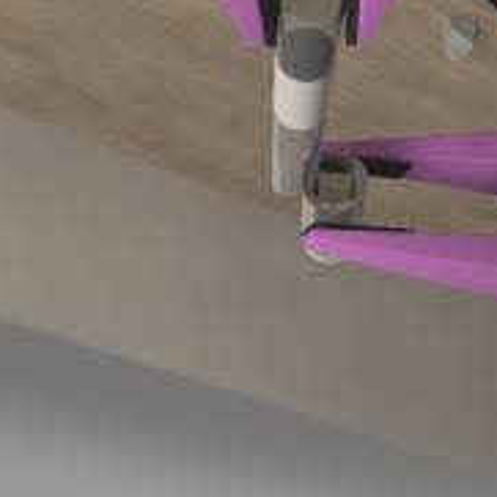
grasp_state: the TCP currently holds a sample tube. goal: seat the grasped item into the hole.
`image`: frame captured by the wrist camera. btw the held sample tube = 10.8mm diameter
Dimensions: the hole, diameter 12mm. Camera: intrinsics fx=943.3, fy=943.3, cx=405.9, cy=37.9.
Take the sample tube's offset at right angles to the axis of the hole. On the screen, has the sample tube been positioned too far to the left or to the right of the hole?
It has been positioned too far to the left.
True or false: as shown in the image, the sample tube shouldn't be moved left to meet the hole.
True
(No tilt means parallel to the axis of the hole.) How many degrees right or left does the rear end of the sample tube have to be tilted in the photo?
3° left.
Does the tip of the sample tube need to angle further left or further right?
Further right
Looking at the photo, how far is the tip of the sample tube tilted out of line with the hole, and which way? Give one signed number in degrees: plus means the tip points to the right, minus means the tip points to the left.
-3°
